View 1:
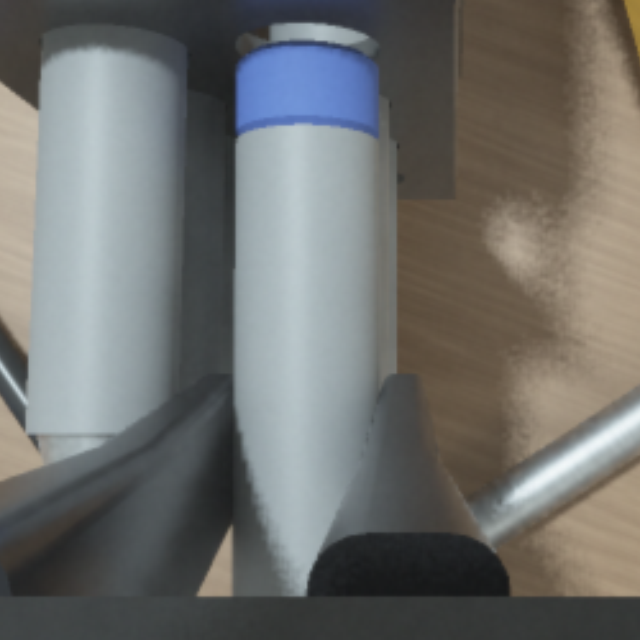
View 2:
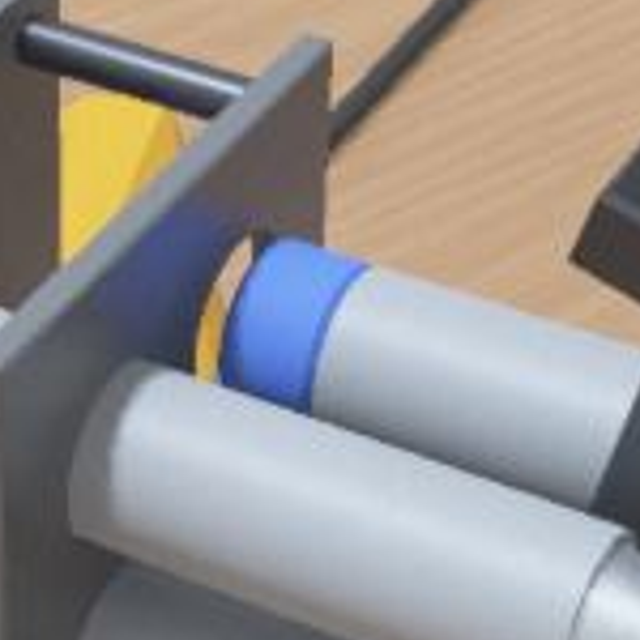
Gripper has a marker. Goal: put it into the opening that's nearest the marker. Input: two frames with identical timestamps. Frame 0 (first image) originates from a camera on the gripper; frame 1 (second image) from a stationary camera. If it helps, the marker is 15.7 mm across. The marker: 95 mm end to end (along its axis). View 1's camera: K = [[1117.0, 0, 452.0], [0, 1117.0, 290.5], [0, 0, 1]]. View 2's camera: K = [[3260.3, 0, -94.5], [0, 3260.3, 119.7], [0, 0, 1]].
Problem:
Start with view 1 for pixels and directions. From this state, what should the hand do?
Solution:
It's lined up and straight, so push it straight in.
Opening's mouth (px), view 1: [308, 49]
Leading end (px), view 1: [308, 61]
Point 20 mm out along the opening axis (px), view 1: [306, 224]
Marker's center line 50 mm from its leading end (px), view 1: [307, 514]
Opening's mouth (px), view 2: [239, 318]
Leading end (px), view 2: [254, 320]
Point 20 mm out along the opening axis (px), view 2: [447, 388]
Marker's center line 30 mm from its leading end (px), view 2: [575, 426]
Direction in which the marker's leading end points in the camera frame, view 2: [-0.84, -0.27, 0.47]
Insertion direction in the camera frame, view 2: [-0.84, -0.27, 0.47]
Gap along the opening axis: 1.5 mm
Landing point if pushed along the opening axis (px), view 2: [240, 316]
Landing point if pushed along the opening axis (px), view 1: [308, 48]
